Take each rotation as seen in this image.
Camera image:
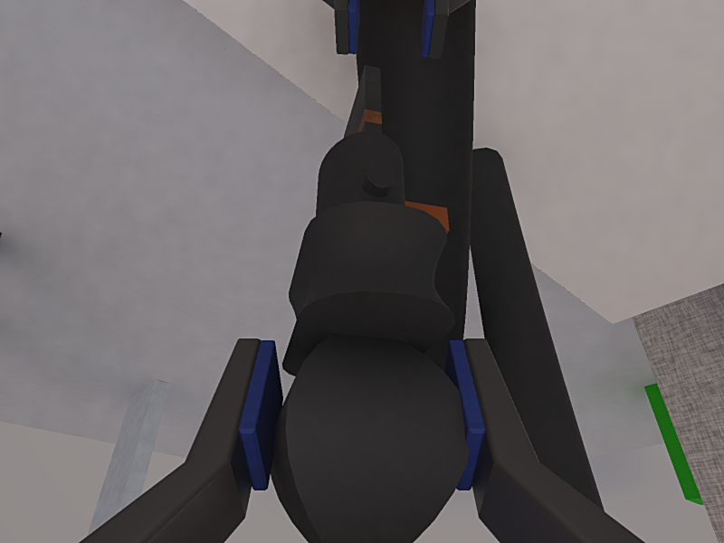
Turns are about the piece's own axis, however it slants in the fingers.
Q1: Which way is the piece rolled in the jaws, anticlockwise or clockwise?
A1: Clockwise
